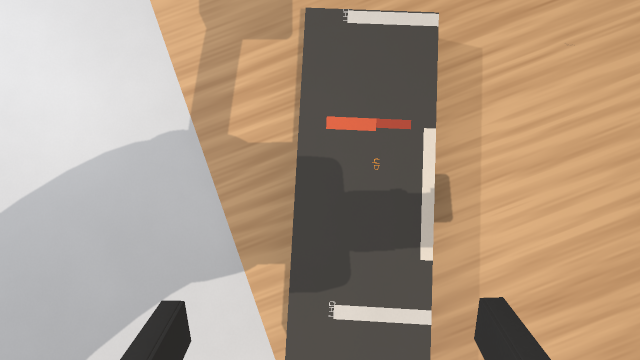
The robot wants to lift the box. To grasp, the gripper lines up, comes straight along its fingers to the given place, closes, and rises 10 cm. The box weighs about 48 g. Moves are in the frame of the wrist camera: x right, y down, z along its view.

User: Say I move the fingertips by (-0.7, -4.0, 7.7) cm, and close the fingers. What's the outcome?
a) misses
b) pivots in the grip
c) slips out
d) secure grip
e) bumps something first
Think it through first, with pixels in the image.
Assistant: Open fingertips: (229, 174) and (392, 171)
Their height above the table: 0.7 cm
Way in: a finger hits the box at (413, 200).
Answer: e
